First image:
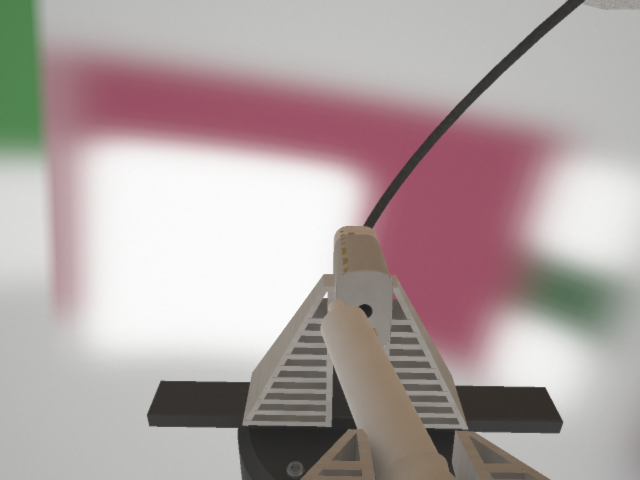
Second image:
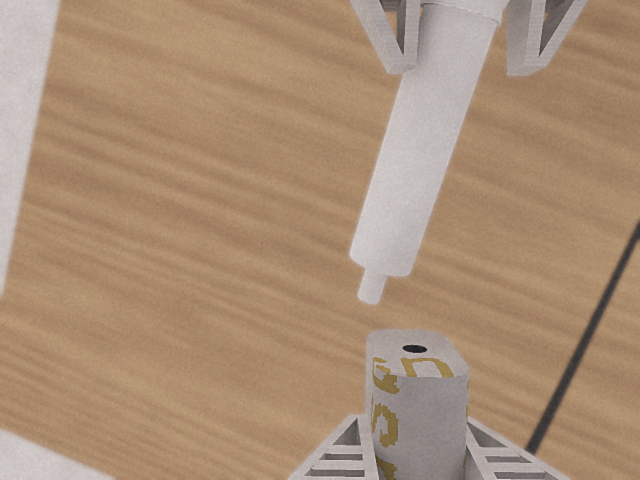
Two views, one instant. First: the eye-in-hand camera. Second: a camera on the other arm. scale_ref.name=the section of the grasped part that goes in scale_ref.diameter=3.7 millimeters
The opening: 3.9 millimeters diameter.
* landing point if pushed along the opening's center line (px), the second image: [366, 339]

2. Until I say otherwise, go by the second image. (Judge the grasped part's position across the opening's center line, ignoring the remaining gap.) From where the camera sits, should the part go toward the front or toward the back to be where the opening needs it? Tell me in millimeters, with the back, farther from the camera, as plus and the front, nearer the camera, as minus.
-3.3 mm

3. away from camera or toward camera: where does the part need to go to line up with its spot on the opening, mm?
toward camera, 3.3 mm
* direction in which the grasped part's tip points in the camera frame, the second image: [-0.26, 0.92, 0.31]
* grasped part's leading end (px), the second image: [367, 299]
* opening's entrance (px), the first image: [364, 311]
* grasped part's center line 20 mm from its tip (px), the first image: [362, 366]
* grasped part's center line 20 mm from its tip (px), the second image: [405, 184]

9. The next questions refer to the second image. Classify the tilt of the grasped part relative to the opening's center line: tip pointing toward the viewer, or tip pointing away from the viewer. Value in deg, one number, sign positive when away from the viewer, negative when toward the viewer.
9

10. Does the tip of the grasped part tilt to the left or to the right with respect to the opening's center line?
left

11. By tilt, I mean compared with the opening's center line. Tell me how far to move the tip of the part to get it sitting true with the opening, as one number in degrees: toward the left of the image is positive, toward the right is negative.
-16°
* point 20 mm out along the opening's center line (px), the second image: [419, 223]
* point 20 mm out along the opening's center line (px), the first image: [371, 353]
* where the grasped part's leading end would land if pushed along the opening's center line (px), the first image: [335, 294]
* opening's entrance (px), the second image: [414, 348]
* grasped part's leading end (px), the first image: [335, 306]

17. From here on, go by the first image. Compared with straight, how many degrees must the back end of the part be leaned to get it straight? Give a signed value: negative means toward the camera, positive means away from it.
-13°

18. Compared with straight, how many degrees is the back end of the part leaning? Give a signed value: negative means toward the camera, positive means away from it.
+13°

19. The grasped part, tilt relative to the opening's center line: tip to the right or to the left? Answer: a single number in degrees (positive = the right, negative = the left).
-13
